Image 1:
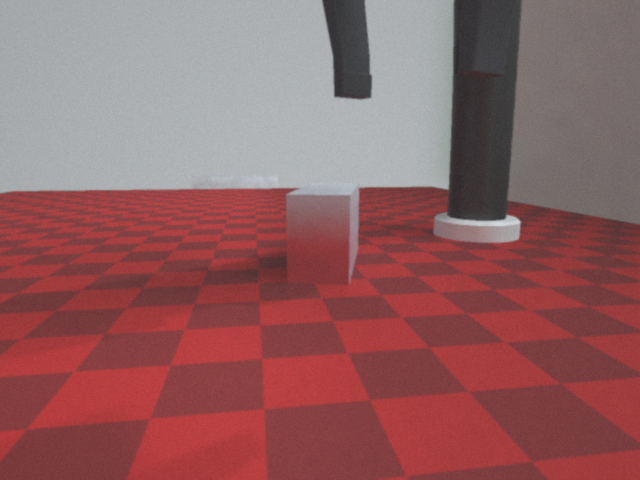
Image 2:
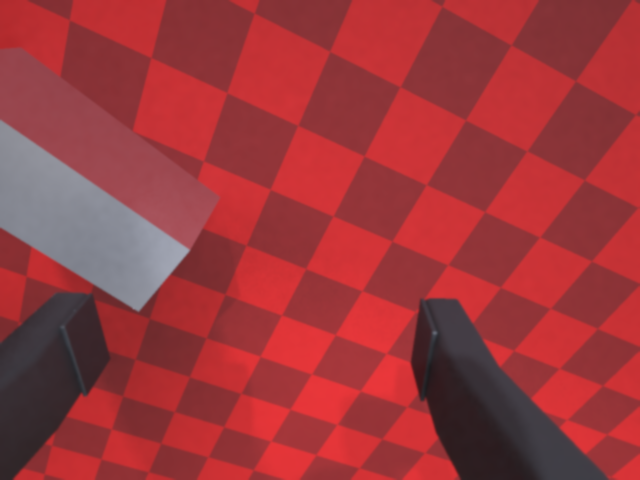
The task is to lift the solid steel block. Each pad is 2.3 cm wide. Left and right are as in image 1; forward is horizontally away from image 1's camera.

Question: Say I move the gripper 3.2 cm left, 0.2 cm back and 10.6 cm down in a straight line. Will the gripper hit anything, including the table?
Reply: Yes.
